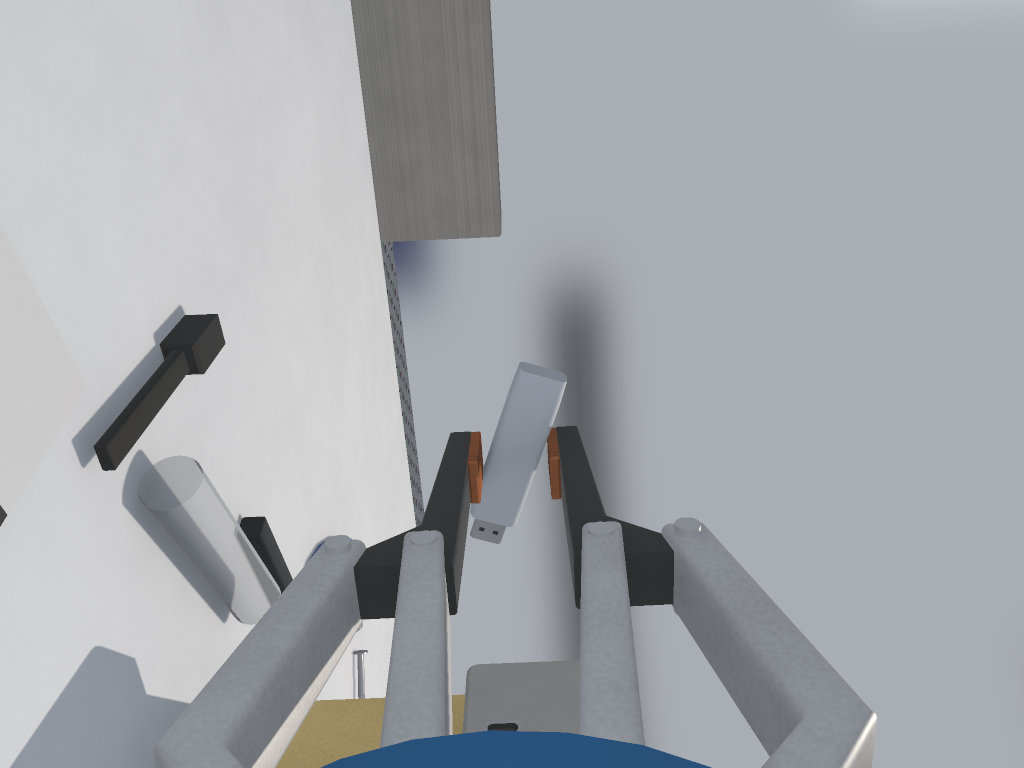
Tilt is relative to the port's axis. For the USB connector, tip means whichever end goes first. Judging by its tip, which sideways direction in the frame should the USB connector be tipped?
Right
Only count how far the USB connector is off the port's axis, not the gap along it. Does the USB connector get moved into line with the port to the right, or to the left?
right
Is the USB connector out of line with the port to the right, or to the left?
left
